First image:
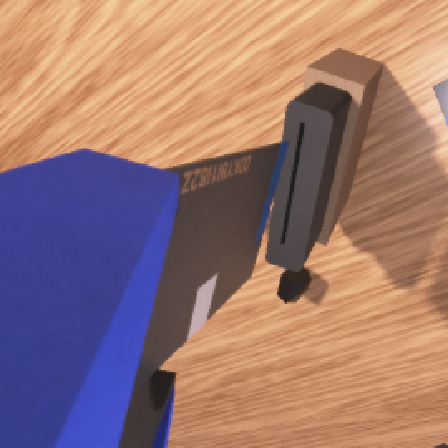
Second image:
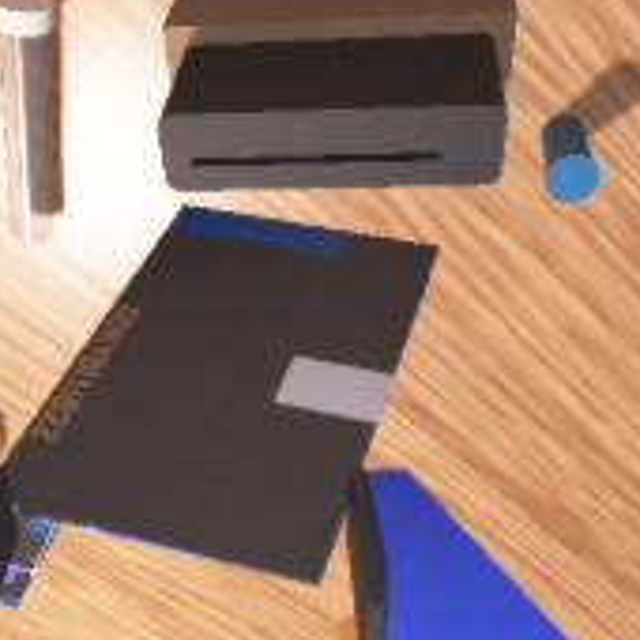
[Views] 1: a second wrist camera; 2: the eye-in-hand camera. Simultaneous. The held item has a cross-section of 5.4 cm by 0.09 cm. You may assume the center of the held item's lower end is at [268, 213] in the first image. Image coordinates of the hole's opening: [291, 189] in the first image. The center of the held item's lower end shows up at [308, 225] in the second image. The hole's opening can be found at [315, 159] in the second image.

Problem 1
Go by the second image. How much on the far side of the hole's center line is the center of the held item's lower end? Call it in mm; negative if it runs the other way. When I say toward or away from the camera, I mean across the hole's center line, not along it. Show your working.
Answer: The second image: tip at [308, 225], hole at [315, 159]
The first image: tip at [268, 213], hole at [291, 189]
Let g be the gap along the axis, d the offset away from the second image's camera, and s the offset to the right in the second image
s ≈ 0.3 mm
In the second image it looks 12.7 mm out along the axis: 0.46 g + 0.89 d = 12.7
In the first image it looks -1.4 mm across the axis (right is positive): -0.96 d + 0.27 s = -1.4
Solving: g = 24.6 mm, d = 1.5 mm
=> +1.5

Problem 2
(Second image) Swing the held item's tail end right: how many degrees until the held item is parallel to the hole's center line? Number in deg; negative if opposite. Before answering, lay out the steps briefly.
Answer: Tip at [308, 225]
50 mm back along its center line: [224, 383]
If it were straight, that would be at [287, 384]
The difference has a component of 63.1 px left
At about 5.95 px/mm, that's 63.1 / 5.95 = 10.6 mm
Its tail end leans asin(10.6 / 50) = 12° that way, so its tip points right
=> +12

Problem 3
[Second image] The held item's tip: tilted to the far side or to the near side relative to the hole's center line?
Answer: Near side

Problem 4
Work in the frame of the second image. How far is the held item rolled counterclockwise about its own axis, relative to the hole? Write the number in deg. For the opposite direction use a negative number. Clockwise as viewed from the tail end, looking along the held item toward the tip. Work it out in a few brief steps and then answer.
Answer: Across its tip, its midline runs from [190, 205] to [433, 246]
Matched to the hole, that would run from [190, 213] to [433, 238]
So it's rolled about 4° clockwise
=> -4
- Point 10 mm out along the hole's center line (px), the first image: [284, 199]
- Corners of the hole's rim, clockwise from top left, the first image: [300, 123], [304, 125], [284, 243], [280, 242]
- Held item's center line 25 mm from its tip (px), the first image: [242, 230]
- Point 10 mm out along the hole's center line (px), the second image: [312, 182]
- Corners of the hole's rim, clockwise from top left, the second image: [193, 158], [440, 152], [440, 160], [194, 166]
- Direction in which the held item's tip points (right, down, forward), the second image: [0.31, -0.71, 0.63]
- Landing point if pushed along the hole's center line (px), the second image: [315, 166]
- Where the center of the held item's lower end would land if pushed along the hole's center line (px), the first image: [288, 188]
